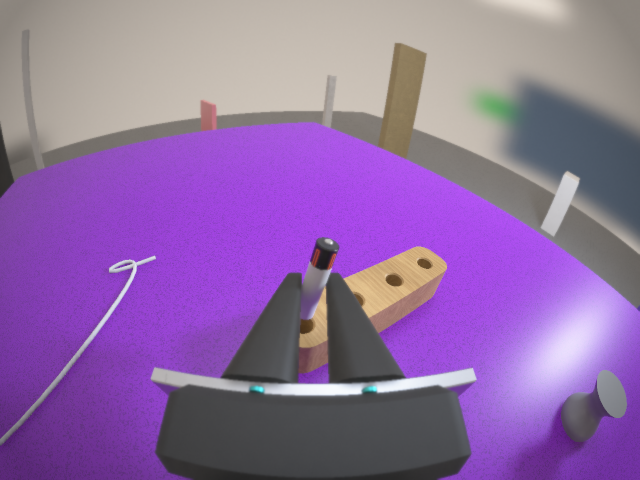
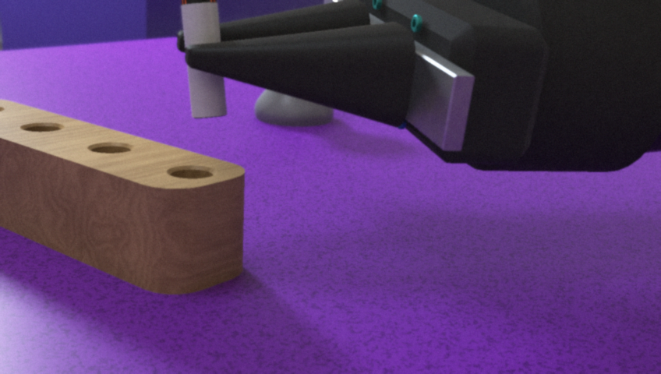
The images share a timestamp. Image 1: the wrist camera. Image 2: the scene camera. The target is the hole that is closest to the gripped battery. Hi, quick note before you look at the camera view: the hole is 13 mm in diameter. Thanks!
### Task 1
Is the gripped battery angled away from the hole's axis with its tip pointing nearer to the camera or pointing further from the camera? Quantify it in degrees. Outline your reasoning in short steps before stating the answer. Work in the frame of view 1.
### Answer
If it were straight, the gripped battery would be seen about 39° from end-on
It's seen about 45° from end-on
Its top leans 45 - 39 = 6° further from the camera, so its tip points nearer to the camera
Answer: Nearer, 6 deg
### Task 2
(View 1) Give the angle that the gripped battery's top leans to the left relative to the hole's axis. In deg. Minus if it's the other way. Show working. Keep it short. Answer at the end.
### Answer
Tip at (303, 312)
30 mm back along its center line: (319, 268)
If it were straight, that would be at (308, 270)
The difference has a component of 10.7 px to the right
At about 2.22 px/mm, that's 10.7 / 2.22 = 4.8 mm
Its top leans asin(4.8 / 30) = 9° that way, so its tip points to the left
Answer: -9
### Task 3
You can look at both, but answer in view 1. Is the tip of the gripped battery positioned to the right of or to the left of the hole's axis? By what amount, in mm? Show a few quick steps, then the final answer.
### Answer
Tip at (303, 312), hole at (302, 323)
Gap along the axis ≈ 17.0 mm
Pushed straight in, it lands at (301, 331)
Its miss has a component of 0.0 px to the left
Scale that way ≈ 1.75 px/mm
Offset = 0.0 / 1.75 = 0.0 mm
Answer: 0.0 mm
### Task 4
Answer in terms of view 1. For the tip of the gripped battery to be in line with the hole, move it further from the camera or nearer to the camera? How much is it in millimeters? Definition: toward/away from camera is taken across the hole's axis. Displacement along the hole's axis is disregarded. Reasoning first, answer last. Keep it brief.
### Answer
View 1: tip at (303, 312), hole at (302, 323)
View 2: tip at (209, 116), hole at (191, 171)
Let g be the gap along the axis, d the offset away from view 1's camera, and s the offset to the right in view 1
s ≈ 0.0 mm
In view 1 it looks 6.0 mm out along the axis: 0.6 g + 0.8 d = 6.0
In view 2 it looks 16.5 mm out along the axis: 0.96 g - 0.03 d + 0.27 s = 16.5
Solving: g = 17.0 mm, d = -5.3 mm
Answer: Further, 5.3 mm
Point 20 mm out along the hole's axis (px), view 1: (305, 301)
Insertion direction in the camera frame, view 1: [-0.10, 0.83, 0.55]
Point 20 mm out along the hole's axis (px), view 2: (192, 106)
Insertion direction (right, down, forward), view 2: [-0.05, 0.96, 0.28]
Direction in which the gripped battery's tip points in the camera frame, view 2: [0.07, 0.99, 0.15]
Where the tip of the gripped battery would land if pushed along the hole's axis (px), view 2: (209, 171)
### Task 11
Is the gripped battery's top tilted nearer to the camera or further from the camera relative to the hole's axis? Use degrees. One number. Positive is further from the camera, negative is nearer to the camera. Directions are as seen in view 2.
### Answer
9
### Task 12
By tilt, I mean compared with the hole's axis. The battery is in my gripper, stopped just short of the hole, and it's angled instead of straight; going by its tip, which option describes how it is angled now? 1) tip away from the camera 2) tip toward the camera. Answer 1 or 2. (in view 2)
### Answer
2
